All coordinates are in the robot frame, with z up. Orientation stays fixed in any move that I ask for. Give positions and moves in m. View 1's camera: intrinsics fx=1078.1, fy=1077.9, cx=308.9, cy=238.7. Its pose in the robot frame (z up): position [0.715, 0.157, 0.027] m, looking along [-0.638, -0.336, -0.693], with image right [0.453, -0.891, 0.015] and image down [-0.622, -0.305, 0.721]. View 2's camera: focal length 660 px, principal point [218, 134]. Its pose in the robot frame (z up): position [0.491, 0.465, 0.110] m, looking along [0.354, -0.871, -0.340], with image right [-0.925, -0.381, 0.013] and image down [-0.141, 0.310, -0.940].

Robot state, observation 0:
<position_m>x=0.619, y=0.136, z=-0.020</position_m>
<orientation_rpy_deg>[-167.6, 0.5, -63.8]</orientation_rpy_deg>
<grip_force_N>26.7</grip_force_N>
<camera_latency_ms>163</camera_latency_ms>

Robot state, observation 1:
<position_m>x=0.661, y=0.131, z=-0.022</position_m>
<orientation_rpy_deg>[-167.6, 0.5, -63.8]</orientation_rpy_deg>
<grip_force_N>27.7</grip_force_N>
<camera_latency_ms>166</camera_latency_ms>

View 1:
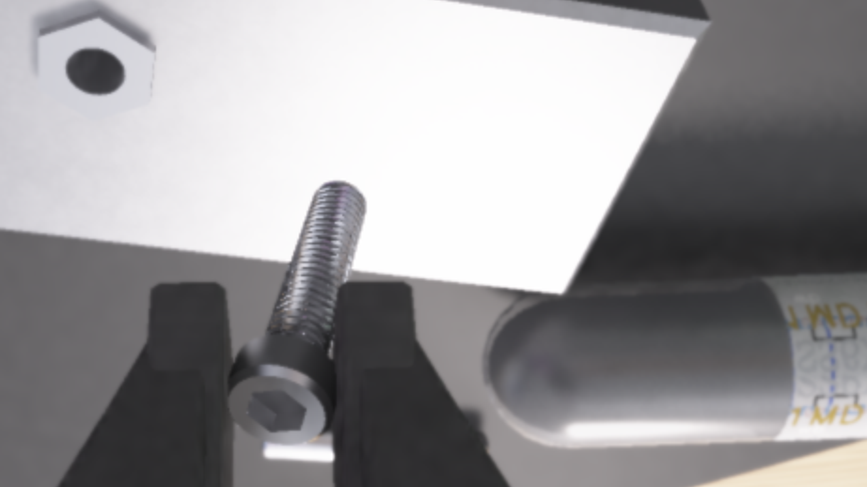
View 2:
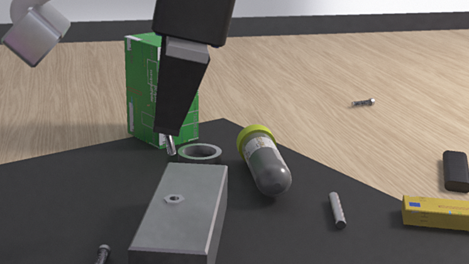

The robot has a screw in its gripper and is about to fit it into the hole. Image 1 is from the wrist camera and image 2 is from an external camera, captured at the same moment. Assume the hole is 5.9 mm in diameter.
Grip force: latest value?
27.7 N
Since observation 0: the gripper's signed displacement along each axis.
x=0.042, y=-0.005, z=-0.002
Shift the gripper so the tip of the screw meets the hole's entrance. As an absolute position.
x=0.650, y=0.152, z=-0.042
